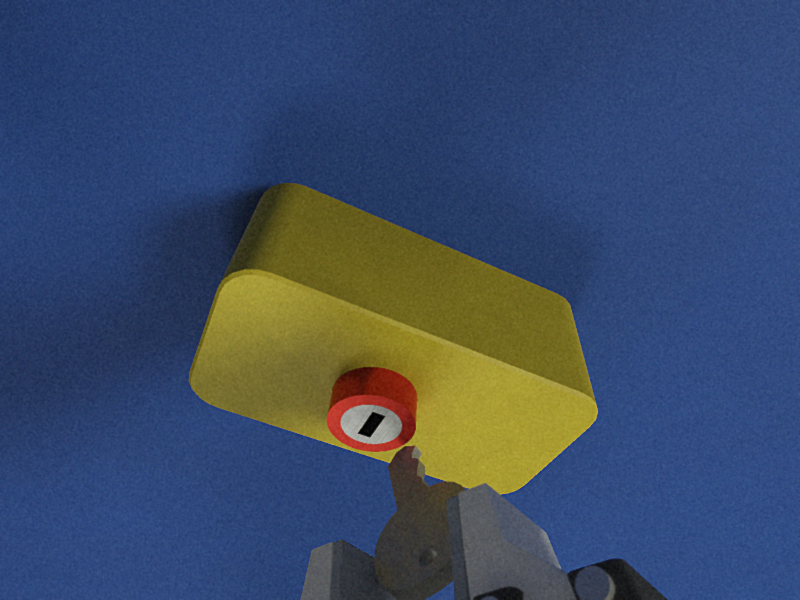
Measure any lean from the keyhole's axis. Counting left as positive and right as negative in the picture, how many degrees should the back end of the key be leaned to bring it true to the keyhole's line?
9°
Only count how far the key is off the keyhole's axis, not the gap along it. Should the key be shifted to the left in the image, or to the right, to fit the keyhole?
It should be shifted to the left.
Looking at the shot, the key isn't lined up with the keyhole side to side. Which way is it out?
Right
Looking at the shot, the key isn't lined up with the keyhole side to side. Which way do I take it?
Left
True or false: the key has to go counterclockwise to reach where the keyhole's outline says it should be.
True.
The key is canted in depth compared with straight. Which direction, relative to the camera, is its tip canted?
Away from the camera
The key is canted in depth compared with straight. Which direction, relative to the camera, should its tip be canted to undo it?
Toward the camera
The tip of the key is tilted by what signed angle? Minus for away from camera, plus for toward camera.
-26°
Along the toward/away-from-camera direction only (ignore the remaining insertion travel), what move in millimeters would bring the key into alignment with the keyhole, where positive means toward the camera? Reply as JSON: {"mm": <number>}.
{"mm": 7}
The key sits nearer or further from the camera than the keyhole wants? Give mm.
Further, 7 mm.
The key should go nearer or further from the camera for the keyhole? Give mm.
Nearer, 7 mm.
